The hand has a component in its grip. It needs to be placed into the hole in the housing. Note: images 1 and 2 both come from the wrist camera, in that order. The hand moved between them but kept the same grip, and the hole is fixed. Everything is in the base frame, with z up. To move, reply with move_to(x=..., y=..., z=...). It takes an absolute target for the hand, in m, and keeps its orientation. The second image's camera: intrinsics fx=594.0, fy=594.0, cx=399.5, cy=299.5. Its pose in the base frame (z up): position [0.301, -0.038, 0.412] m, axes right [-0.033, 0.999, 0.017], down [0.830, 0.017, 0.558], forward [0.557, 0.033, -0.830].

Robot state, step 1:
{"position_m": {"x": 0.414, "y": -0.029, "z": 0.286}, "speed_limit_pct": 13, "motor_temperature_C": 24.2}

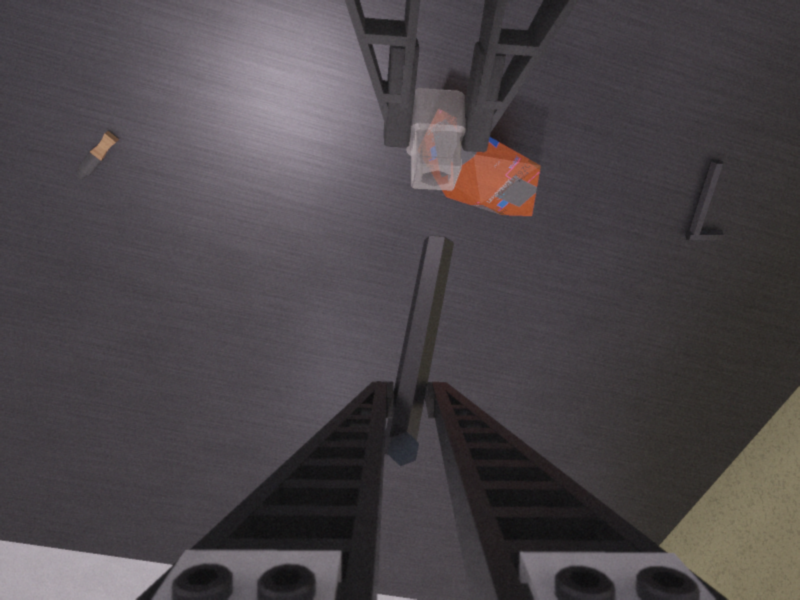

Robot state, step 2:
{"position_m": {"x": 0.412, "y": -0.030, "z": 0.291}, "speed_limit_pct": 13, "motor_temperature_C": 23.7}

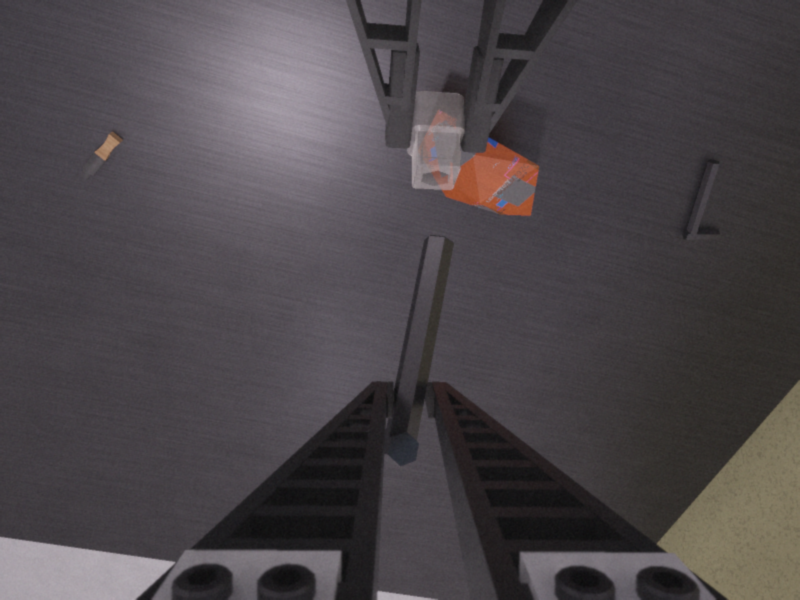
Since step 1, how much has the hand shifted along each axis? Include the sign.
{"x": -0.002, "y": -0.001, "z": 0.005}
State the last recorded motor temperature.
23.7 C
